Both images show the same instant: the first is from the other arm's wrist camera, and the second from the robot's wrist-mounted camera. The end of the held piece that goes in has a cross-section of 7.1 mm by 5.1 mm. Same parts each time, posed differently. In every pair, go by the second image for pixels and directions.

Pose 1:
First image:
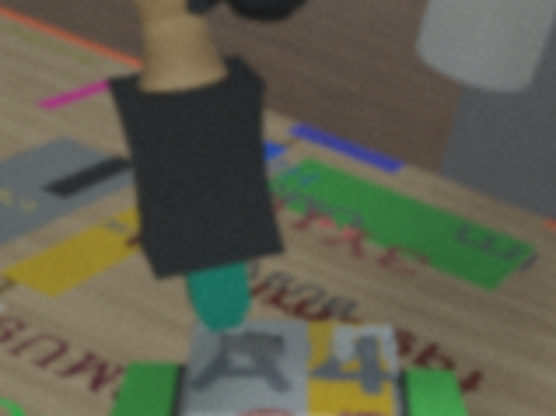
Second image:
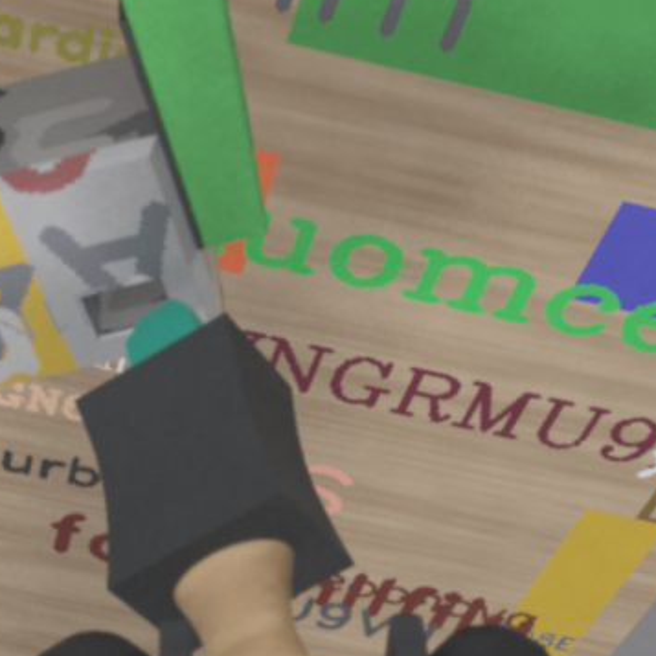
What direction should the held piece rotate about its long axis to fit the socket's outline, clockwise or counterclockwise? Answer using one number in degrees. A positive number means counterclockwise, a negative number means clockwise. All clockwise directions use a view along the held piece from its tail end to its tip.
-16
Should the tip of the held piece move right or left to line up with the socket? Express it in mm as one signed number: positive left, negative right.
3.4
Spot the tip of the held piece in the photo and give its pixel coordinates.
[164, 316]
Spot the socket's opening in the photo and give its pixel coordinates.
[129, 309]
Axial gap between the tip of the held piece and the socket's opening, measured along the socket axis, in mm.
2.5 mm

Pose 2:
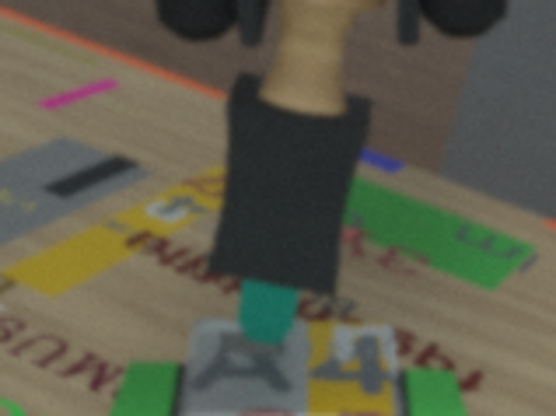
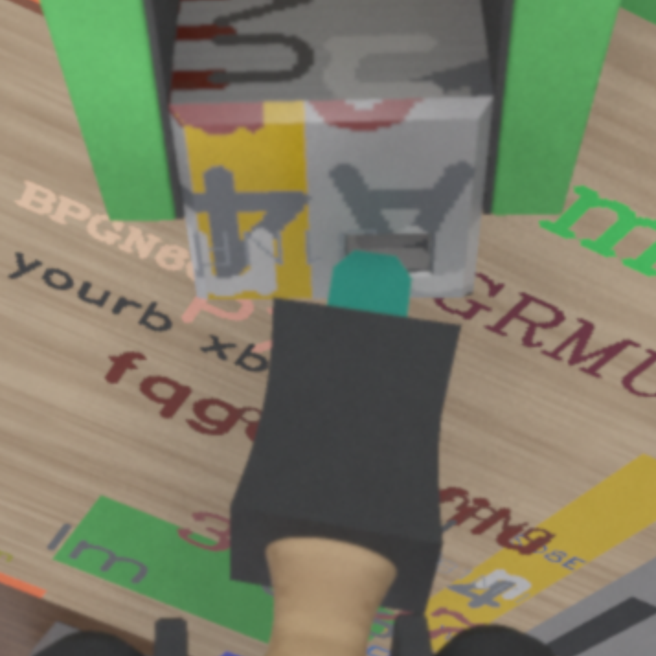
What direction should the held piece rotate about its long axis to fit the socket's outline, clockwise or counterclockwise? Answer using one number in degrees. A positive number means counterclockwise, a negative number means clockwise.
4
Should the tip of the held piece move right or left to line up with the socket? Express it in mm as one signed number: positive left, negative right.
-1.4
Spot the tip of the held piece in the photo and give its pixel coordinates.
[374, 262]
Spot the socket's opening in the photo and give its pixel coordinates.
[389, 255]
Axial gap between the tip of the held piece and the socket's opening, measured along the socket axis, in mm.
0.7 mm
